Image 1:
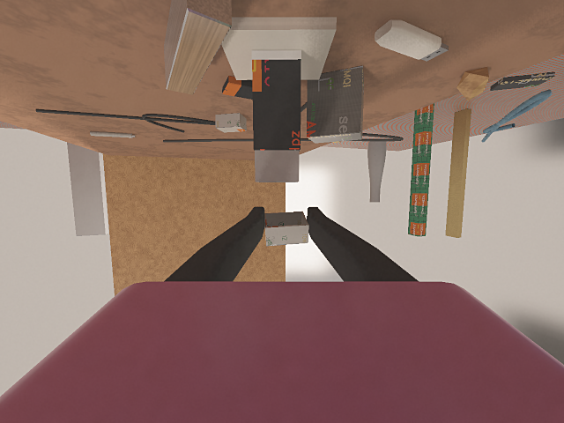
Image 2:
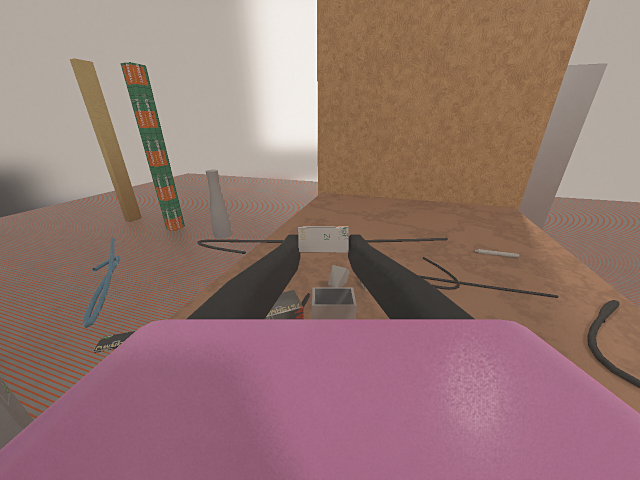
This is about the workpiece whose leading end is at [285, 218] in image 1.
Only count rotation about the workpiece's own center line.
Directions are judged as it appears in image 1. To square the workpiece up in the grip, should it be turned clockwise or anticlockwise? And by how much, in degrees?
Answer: 6 degrees clockwise

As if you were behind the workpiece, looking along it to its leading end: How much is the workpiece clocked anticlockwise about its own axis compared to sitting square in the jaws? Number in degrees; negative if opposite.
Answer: -6
